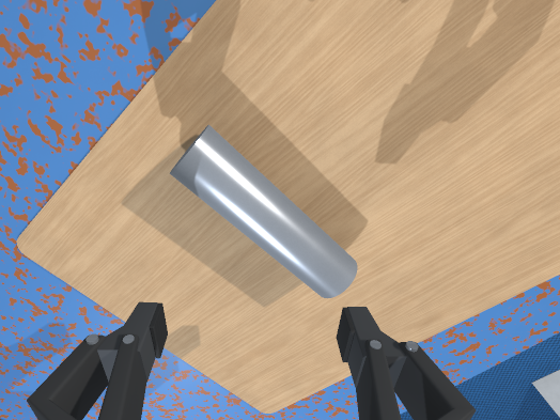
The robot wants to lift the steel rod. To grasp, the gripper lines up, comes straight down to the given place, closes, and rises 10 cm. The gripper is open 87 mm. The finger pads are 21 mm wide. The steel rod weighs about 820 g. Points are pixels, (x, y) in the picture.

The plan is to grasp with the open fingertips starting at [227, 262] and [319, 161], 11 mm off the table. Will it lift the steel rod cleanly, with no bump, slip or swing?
Yes.
